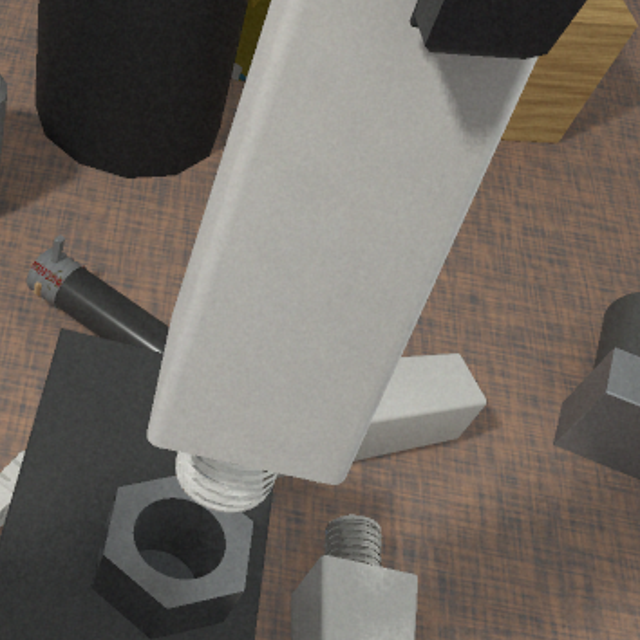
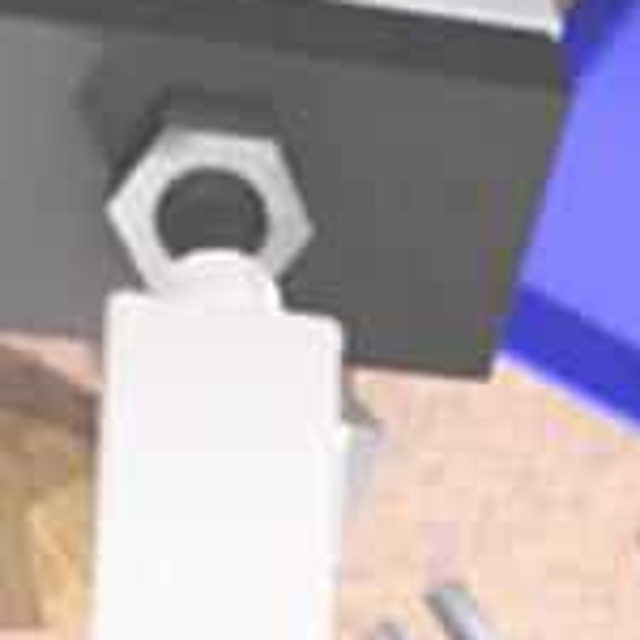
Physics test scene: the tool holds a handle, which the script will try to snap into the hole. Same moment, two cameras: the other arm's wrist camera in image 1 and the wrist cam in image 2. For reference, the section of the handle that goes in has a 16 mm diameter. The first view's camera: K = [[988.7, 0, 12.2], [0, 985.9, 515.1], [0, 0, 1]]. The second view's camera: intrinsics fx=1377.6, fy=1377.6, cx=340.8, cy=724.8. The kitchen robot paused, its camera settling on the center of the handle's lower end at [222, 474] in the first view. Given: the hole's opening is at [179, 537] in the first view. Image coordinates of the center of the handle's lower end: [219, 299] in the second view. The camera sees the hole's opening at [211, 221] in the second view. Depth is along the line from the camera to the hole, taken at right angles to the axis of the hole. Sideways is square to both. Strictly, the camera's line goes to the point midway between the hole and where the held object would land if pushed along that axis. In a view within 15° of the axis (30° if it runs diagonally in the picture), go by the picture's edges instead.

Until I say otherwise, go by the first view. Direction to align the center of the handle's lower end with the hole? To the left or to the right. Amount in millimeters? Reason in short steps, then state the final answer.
Tip at [222, 474], hole at [179, 537]
Gap along the axis ≈ 22.3 mm
Pushed straight in, it lands at [188, 542]
Its miss has a component of 9.9 px to the right
Scale that way ≈ 5.67 px/mm
Offset = 9.9 / 5.67 = 1.7 mm
=> 1.7 mm left

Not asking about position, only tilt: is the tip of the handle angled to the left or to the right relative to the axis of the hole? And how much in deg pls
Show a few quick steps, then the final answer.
Tip at [222, 474]
50 mm back along its center line: [317, 223]
If it were straight, that would be at [341, 240]
The difference has a component of 28.6 px to the left
At about 8.69 px/mm, that's 28.6 / 8.69 = 3.3 mm
Its rear end leans asin(3.3 / 50) = 4° that way, so its tip points to the right
=> 4° right
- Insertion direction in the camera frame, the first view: [-0.09, 0.51, 0.86]
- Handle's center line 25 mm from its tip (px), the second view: [213, 426]
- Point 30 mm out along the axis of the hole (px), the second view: [215, 344]
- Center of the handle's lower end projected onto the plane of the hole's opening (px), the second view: [216, 211]

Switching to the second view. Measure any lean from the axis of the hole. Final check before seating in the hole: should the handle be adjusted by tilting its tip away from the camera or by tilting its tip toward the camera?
It should be adjusted by tilting its tip 3° away from the camera.
